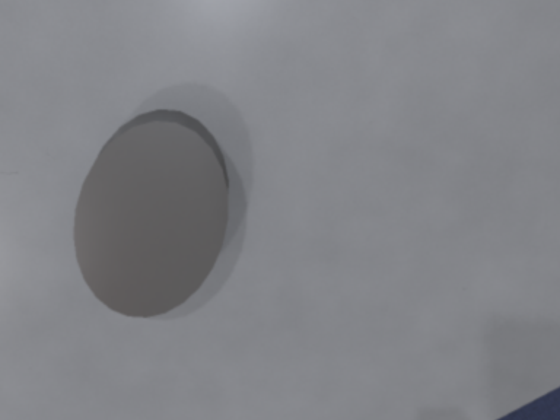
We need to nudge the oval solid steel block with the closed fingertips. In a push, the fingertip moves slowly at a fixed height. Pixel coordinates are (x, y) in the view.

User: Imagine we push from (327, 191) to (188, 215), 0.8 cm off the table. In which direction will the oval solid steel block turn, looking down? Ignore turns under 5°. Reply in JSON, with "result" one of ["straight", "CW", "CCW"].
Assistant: {"result": "straight"}
